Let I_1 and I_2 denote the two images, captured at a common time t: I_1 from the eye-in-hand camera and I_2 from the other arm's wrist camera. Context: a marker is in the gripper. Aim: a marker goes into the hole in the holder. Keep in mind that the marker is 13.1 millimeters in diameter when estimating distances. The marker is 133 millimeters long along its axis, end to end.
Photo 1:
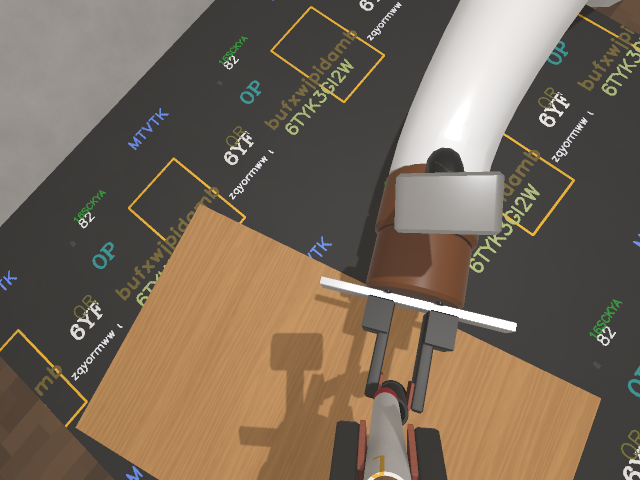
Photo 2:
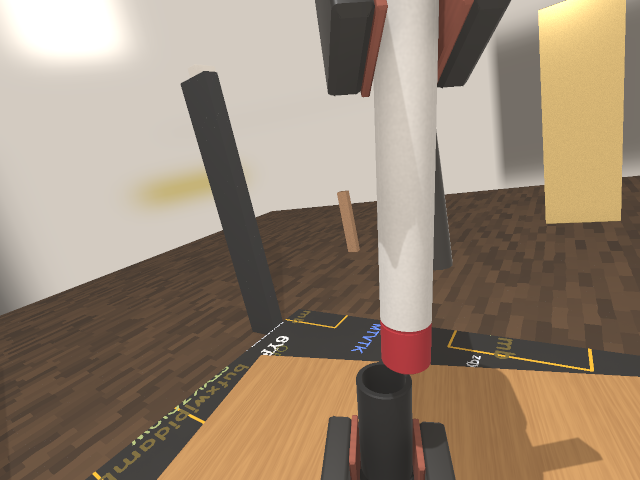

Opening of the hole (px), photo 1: [393, 412]
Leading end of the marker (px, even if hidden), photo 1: [385, 399]
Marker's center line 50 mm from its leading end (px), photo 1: [386, 430]
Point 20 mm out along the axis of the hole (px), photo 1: [394, 424]
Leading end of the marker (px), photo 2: [405, 360]
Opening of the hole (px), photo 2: [383, 378]
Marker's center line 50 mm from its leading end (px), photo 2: [405, 177]
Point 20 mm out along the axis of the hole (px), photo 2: [381, 320]
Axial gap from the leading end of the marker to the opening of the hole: 12.5 mm
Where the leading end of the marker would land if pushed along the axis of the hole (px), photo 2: [406, 398]
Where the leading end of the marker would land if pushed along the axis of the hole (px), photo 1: [385, 394]
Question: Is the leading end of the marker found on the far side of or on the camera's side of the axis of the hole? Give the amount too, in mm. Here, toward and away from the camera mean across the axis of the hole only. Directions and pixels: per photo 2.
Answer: Camera's side, 8.1 mm
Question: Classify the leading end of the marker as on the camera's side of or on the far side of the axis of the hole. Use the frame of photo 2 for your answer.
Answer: Camera's side
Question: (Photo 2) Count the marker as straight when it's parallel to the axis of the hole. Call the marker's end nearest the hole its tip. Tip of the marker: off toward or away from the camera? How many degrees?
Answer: Away, 2°
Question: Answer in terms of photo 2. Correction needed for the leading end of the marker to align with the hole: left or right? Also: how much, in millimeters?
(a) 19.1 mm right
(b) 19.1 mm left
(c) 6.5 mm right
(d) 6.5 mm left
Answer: d
